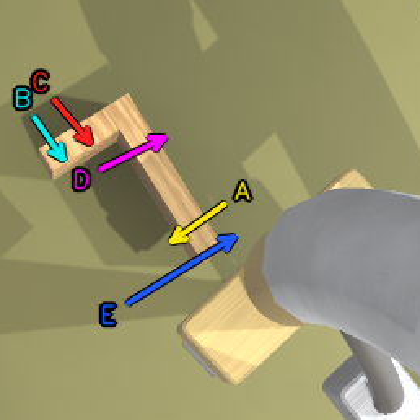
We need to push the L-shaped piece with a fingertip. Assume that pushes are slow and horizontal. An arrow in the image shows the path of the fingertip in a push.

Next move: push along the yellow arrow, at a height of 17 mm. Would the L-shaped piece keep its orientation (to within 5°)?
No

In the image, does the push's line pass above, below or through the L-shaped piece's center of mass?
Below it

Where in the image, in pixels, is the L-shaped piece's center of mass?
[137, 171]

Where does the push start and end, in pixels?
From [224, 204] to [172, 241]
